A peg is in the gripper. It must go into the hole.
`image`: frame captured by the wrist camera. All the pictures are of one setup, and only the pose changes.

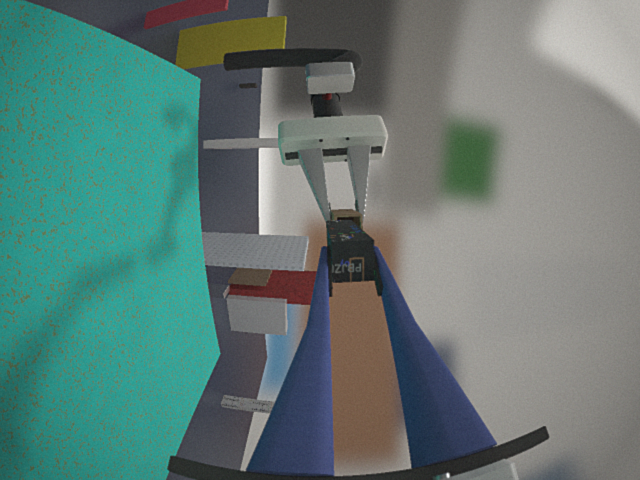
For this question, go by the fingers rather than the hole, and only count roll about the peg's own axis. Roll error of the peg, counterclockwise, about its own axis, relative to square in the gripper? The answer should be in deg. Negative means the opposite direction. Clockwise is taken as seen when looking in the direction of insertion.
2
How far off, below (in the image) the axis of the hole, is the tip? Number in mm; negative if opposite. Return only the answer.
1
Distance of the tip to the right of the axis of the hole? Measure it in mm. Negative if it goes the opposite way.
-11

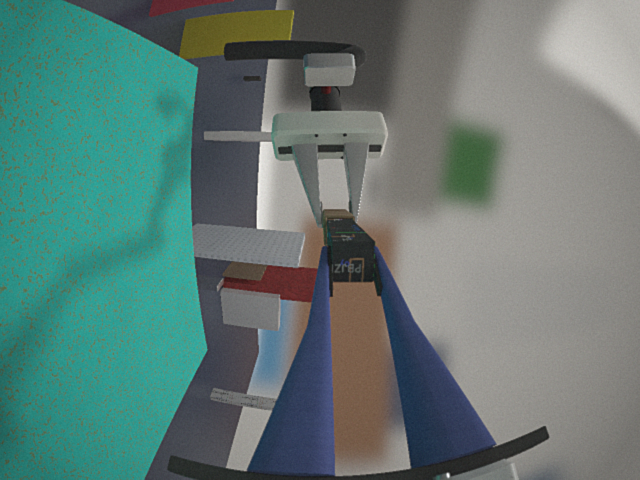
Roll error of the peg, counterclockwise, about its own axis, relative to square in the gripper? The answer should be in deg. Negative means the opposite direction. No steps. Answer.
0
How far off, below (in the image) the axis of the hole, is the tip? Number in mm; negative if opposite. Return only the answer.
0
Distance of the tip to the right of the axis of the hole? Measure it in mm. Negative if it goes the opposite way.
0
